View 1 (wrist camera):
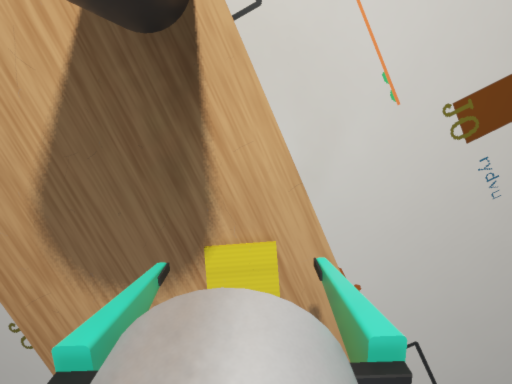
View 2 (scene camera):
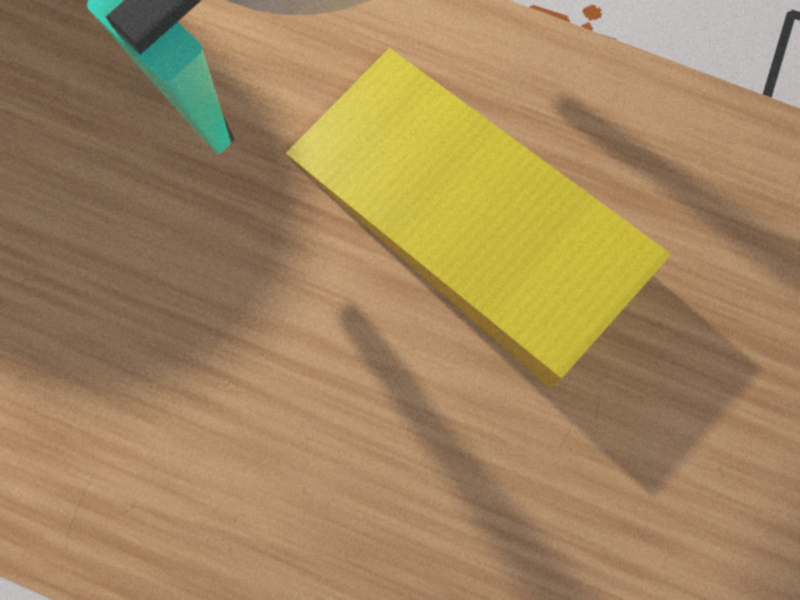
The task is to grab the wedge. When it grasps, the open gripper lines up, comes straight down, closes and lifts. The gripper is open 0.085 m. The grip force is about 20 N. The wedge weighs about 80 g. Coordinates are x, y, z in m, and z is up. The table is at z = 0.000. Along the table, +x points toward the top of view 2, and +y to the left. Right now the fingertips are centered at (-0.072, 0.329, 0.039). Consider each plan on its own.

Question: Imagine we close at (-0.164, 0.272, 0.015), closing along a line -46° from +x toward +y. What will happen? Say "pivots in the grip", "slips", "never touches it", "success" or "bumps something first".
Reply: bumps something first

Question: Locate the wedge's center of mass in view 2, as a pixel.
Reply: (504, 237)

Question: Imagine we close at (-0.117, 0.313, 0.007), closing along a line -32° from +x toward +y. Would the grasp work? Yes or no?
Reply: No

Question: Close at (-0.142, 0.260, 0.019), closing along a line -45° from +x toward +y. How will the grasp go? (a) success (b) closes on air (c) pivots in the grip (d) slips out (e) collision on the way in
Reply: a

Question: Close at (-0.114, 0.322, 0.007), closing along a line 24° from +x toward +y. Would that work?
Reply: No

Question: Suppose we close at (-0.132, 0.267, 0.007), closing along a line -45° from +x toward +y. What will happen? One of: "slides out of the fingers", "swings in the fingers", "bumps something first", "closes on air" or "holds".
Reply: holds

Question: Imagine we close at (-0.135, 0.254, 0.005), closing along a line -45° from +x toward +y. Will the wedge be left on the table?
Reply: No.

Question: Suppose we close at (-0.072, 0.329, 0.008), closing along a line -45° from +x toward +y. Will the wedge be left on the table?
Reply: Yes.

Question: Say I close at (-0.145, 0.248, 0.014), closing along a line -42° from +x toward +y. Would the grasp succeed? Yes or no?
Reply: Yes

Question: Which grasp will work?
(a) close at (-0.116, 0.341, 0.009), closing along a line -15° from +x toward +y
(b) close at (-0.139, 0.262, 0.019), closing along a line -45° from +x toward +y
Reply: (b)
